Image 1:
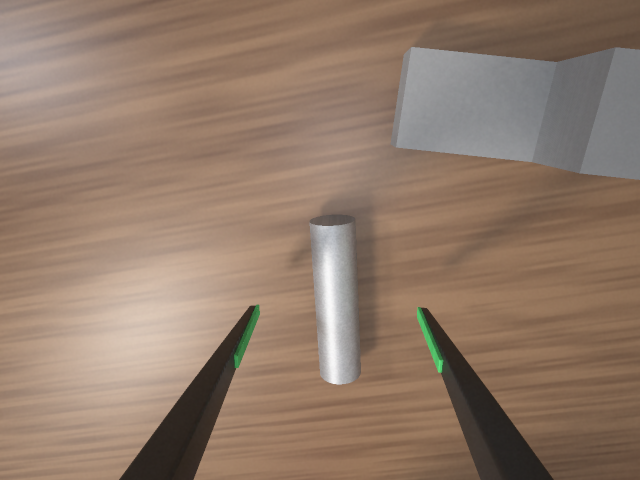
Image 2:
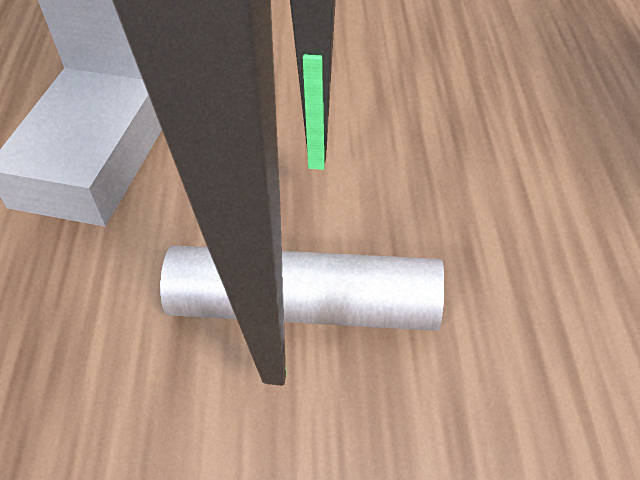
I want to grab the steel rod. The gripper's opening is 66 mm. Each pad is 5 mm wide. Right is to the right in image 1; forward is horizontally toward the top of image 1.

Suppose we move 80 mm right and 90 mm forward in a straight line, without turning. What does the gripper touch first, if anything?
The stepped block
